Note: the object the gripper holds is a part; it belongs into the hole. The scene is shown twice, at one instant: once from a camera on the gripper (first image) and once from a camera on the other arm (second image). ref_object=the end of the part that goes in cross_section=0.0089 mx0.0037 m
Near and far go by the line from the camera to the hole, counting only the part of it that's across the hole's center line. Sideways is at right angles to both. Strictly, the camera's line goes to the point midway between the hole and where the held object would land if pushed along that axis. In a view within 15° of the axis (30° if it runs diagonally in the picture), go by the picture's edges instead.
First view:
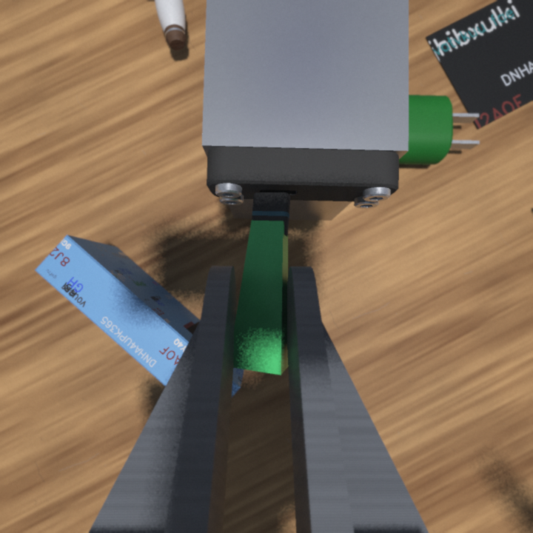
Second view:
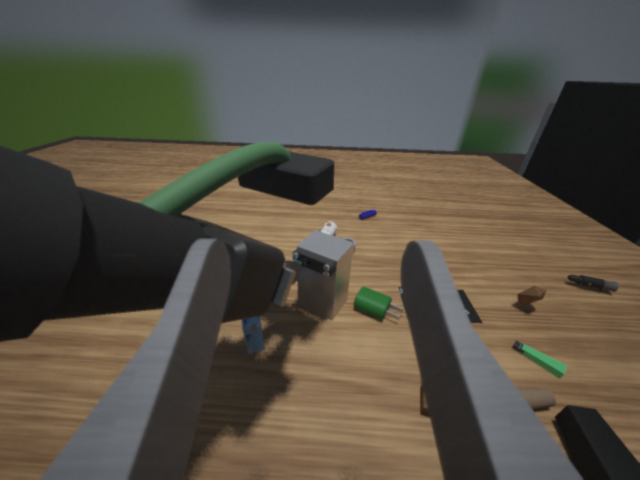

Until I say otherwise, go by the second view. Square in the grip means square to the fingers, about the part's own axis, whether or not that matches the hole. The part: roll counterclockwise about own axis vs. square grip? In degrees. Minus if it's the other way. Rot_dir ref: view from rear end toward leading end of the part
16
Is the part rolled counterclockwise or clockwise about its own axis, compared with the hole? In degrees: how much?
counterclockwise, 16°
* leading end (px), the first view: [272, 194]
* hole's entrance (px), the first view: [278, 192]
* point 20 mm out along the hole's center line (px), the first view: [276, 271]
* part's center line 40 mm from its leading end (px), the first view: [259, 358]
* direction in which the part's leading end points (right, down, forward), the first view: [0.08, -1.00, 0.05]
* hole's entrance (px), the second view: [306, 261]
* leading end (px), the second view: [304, 260]
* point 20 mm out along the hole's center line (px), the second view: [294, 272]
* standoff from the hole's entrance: 1.2 mm
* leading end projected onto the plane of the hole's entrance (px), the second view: [305, 259]
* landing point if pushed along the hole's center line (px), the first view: [272, 189]
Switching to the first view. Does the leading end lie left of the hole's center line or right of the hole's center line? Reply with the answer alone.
left
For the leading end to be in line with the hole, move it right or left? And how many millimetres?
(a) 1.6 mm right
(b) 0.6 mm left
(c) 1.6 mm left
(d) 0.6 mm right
a
